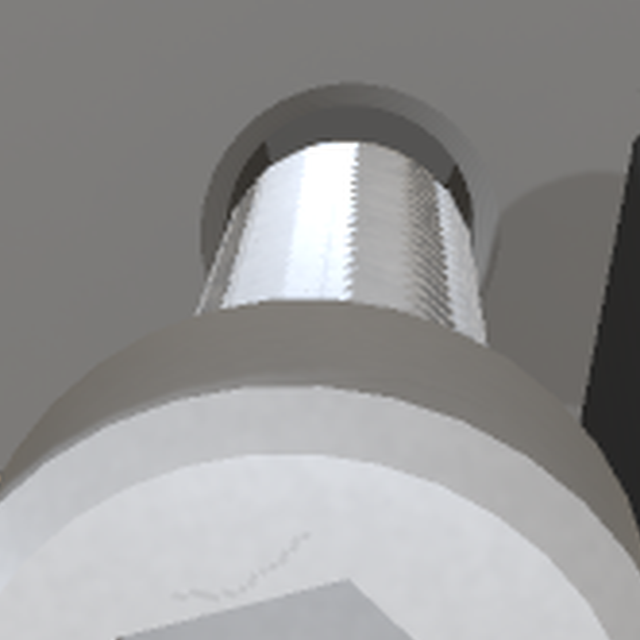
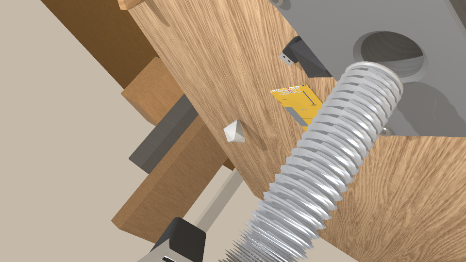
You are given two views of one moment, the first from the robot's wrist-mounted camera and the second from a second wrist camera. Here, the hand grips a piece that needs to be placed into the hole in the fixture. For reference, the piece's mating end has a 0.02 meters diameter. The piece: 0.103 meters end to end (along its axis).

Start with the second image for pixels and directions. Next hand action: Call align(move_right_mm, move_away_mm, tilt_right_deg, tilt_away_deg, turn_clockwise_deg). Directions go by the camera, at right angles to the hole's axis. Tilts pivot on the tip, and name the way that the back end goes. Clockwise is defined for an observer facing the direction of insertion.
align(0.1, -0.2, 0, 0, 0)
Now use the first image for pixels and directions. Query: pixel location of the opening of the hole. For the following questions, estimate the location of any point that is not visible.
(348, 236)
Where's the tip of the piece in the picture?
(345, 262)
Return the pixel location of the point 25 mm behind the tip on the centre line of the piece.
(337, 333)
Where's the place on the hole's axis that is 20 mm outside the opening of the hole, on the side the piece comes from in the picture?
(342, 284)
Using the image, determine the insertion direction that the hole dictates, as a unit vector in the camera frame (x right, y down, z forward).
[0.11, -0.36, 0.93]
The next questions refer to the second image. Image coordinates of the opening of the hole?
(387, 60)
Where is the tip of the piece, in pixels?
(373, 81)
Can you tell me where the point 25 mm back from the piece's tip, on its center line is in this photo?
(337, 139)
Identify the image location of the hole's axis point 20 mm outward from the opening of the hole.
(360, 102)
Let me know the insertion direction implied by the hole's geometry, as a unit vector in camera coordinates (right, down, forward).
[0.58, -0.76, 0.27]
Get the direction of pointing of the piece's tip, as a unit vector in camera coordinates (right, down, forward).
[0.58, -0.77, 0.27]
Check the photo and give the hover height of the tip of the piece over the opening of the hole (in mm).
10
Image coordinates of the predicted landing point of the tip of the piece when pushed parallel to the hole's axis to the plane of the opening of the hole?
(387, 60)
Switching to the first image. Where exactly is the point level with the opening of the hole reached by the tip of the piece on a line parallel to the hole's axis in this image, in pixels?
(348, 238)
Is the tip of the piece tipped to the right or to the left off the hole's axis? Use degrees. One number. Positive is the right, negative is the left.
0
